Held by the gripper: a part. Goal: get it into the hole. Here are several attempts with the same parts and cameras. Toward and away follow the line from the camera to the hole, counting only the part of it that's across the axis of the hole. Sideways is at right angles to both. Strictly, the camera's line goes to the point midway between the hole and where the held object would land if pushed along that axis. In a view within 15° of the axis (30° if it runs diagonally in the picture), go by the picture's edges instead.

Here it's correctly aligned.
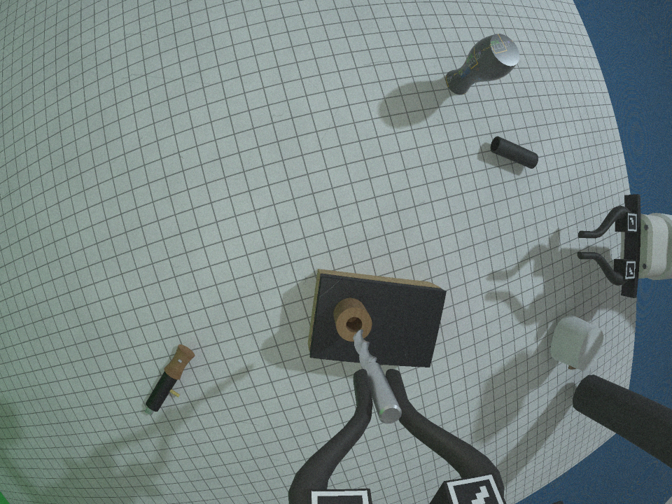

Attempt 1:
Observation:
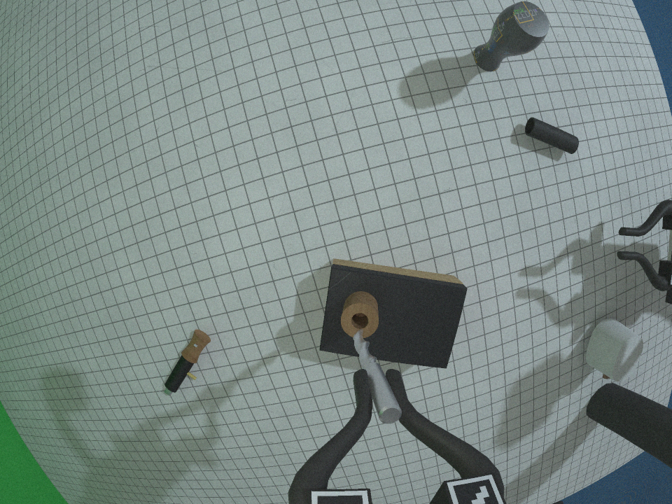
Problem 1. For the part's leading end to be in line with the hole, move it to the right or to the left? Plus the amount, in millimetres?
Right, 0.2 mm

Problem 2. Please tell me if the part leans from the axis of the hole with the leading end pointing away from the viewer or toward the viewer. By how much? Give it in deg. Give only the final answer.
Away, 4.2 degrees

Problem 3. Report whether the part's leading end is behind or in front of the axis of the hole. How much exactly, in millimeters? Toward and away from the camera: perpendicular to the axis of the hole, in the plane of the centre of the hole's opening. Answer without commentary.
Behind, 5.1 mm
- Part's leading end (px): [358, 334]
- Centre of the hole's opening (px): [359, 321]
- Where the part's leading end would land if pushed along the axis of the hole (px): [358, 329]
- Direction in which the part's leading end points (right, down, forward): [-0.07, -0.10, 0.99]
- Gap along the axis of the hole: 8.6 mm

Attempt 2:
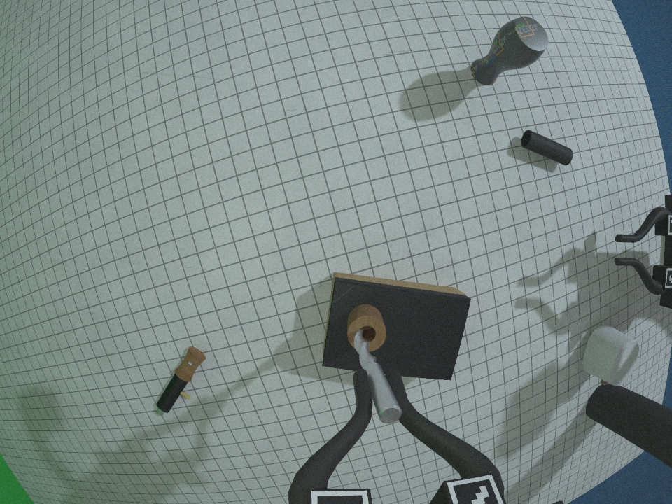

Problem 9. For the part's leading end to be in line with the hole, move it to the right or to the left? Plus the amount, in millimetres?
Right, 5.1 mm

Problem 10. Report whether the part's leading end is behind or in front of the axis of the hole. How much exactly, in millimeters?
In front, 0.9 mm
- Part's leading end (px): [358, 334]
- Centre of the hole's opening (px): [367, 334]
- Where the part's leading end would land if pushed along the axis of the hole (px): [358, 333]
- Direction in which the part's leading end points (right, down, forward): [-0.07, -0.10, 0.99]
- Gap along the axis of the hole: 1.6 mm

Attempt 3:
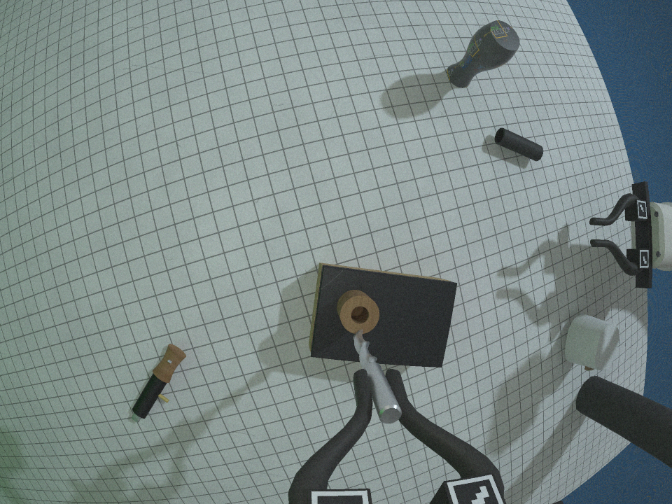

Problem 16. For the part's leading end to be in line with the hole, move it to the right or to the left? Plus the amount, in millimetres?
Right, 6.6 mm

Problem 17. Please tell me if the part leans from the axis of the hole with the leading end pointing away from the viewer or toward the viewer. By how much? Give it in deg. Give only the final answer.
Toward, 3.9 degrees

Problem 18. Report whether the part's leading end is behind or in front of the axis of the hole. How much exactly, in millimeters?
Behind, 9.2 mm
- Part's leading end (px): [358, 334]
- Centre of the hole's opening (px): [359, 315]
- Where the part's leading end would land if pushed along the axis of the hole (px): [358, 334]
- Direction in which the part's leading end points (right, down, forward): [-0.07, -0.10, 0.99]

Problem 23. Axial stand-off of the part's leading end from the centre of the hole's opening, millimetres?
Can't tell exactly when looking along the axis: roughly 0 to 18 mm. A look from the side would settle it.

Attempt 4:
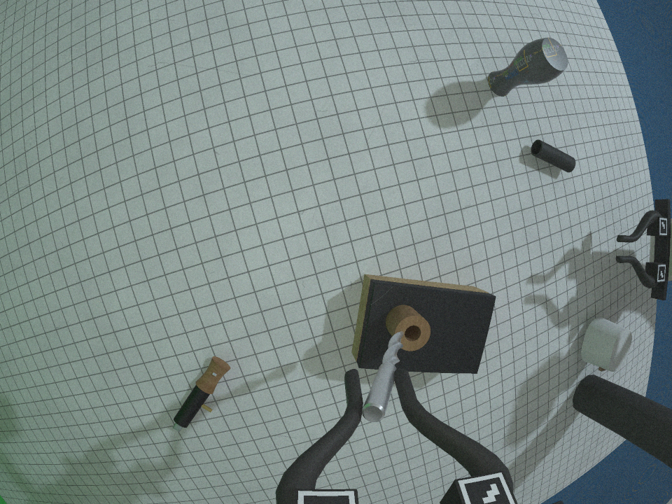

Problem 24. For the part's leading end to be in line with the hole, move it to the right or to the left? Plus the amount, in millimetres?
Right, 10.3 mm
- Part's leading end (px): [398, 336]
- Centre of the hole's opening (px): [412, 333]
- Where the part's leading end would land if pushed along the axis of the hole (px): [396, 333]
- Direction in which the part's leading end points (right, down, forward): [0.27, -0.08, 0.96]
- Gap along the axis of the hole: 5.6 mm
